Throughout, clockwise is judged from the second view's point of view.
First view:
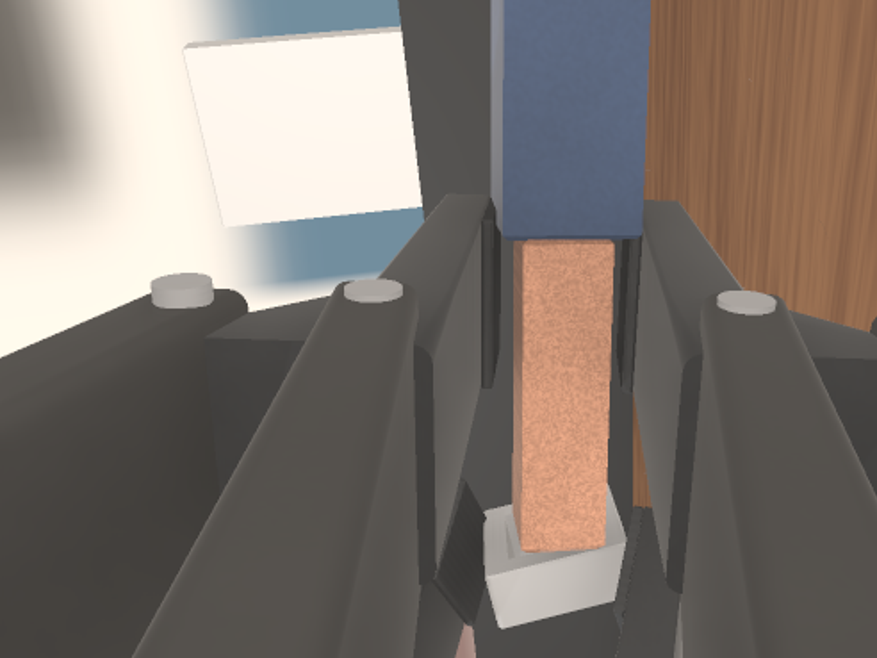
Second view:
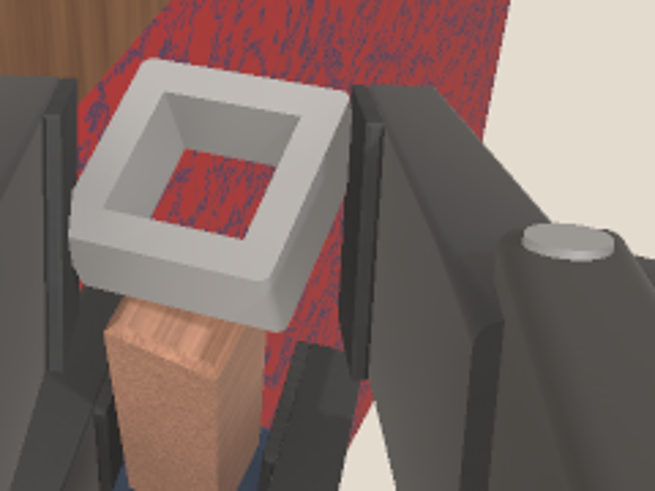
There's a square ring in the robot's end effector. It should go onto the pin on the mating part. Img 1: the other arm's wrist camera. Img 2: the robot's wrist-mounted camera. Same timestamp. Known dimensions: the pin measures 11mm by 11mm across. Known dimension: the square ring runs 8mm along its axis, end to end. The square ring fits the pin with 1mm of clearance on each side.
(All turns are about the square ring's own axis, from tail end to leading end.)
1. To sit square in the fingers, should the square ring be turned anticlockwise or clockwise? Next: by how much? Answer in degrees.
anticlockwise, 22°
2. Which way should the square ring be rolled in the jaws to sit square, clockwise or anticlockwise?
anticlockwise
